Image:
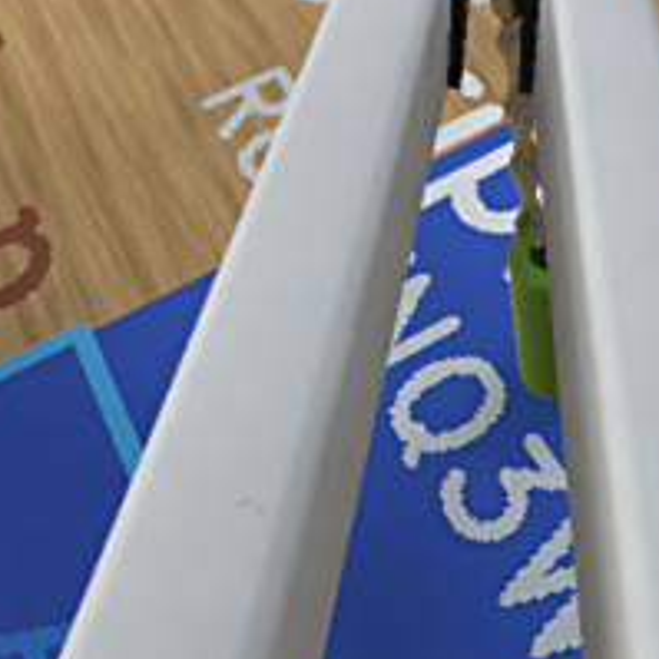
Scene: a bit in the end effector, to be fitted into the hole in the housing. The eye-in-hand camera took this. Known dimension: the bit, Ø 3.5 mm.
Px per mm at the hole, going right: 9.1
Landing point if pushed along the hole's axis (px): [531, 248]
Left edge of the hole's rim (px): [529, 253]
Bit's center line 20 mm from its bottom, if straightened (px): [517, 103]
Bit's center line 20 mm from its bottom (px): [517, 103]
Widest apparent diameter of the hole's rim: 42 px
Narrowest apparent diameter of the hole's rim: 35 px
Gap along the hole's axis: 1.6 mm
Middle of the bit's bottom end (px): [530, 238]
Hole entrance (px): [550, 252]
